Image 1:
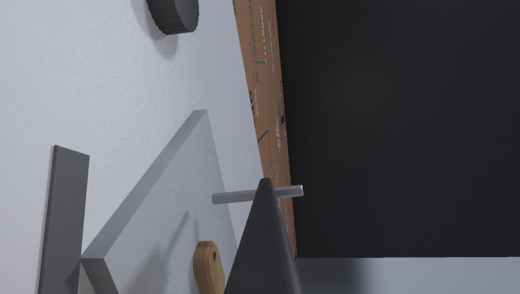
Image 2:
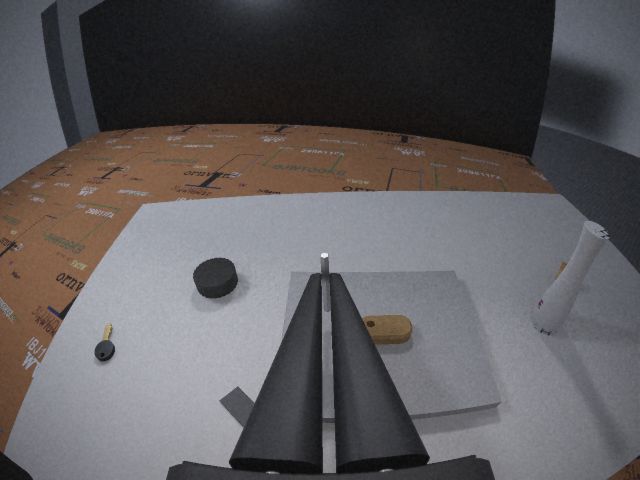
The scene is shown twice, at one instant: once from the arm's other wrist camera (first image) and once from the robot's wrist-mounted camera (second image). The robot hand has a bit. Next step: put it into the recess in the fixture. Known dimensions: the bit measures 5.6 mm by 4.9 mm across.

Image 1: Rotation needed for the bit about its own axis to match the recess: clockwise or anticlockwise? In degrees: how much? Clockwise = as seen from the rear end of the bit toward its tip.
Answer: Unclear from this view: probably between 23° clockwise and 10° anticlockwise. A closer look or another angle would help.

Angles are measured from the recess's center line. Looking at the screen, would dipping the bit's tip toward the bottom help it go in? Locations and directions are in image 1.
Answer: No

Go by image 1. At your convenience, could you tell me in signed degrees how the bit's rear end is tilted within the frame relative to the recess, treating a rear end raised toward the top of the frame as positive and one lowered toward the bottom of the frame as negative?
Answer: +4°

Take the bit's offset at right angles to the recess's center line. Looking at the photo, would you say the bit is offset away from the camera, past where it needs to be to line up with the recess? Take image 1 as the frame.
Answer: No

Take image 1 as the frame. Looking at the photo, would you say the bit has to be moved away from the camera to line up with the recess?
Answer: Yes

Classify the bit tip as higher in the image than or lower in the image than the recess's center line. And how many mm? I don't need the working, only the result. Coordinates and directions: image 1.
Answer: higher, 29.4 mm
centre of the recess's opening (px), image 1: (214, 256)
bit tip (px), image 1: (212, 199)
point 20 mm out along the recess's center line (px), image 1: (251, 256)
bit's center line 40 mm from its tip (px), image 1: (289, 191)
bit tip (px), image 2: (327, 309)
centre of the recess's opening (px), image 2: (370, 323)
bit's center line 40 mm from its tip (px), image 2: (324, 263)
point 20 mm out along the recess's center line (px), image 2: (373, 304)
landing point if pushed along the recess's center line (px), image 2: (327, 311)
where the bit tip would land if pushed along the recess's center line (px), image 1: (208, 199)

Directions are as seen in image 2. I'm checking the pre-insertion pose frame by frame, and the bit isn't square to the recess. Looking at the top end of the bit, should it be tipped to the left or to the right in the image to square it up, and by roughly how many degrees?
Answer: To the right, about 2°

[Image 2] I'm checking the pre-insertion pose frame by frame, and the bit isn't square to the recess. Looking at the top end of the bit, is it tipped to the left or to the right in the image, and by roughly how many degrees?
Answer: To the left, about 2°
